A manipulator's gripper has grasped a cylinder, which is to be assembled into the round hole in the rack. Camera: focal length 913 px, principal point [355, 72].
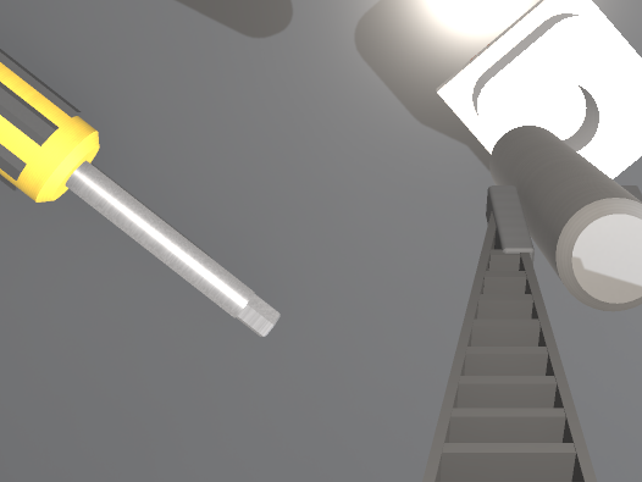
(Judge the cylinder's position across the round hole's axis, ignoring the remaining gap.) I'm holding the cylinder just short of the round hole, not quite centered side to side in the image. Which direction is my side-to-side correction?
Rightward.

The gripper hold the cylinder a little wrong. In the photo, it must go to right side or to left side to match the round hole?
Right side

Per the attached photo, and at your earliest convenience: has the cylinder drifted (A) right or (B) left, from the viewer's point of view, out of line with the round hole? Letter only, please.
B

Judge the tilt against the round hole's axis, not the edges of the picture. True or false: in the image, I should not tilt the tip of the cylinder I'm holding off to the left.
True

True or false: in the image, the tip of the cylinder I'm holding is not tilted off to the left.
False

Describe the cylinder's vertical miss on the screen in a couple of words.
Too far down
